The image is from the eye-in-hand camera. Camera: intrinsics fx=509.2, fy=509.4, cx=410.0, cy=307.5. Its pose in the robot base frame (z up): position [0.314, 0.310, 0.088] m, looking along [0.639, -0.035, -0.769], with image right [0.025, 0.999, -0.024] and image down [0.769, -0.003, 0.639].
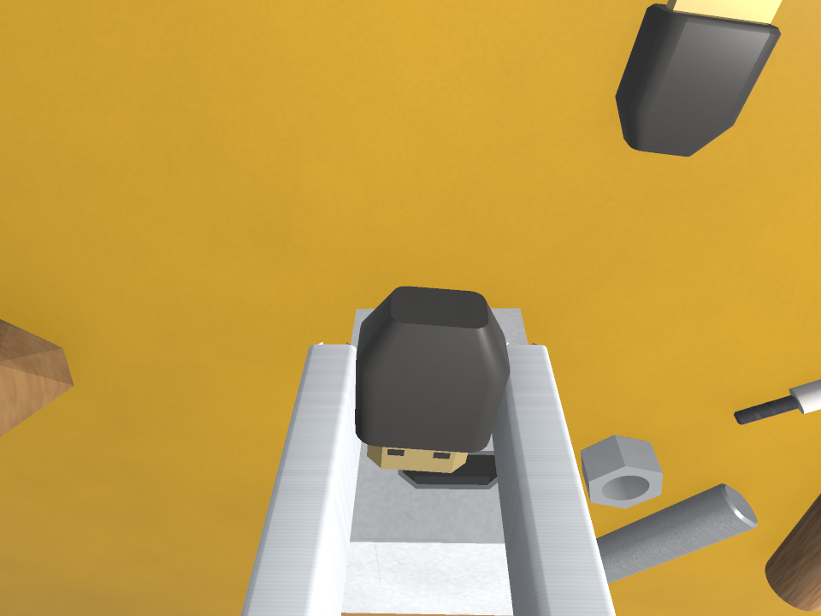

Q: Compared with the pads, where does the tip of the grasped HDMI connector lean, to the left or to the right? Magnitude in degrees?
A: Left, 6°

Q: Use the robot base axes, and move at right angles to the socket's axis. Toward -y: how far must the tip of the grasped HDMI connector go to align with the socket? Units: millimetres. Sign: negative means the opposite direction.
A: -5.2

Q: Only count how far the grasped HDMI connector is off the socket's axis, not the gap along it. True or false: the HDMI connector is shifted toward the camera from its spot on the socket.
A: True

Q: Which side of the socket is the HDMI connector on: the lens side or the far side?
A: the lens side

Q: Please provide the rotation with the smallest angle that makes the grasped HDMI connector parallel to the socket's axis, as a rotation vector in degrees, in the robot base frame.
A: [0, 0, 6]

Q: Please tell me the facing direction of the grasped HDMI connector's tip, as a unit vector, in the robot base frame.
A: [0.99, -0.11, 0.00]

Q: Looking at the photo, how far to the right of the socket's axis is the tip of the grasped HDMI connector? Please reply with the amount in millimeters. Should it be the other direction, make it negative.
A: -5.2

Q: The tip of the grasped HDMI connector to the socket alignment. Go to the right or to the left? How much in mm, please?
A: Right, 5.2 mm

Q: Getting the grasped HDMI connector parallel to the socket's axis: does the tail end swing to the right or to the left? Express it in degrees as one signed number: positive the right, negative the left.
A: -6

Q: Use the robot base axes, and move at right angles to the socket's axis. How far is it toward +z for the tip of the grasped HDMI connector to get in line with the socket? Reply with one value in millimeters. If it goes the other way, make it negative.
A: -0.8

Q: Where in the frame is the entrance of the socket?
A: (451, 469)

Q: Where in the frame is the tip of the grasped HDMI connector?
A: (416, 457)

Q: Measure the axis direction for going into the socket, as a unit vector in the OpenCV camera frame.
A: [0.02, 0.77, 0.64]

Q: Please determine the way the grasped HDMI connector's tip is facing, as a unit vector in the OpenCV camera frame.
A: [-0.08, 0.76, 0.64]

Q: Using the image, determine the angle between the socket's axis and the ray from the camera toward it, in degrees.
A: 33°

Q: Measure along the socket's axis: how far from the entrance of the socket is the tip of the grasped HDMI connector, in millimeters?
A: 4.1 mm

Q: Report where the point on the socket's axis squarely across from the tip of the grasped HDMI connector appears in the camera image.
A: (452, 453)

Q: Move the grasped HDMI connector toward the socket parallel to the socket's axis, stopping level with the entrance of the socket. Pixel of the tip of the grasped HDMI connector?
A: (416, 473)

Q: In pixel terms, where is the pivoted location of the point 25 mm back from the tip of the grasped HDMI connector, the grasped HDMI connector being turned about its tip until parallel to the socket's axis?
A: (412, 327)
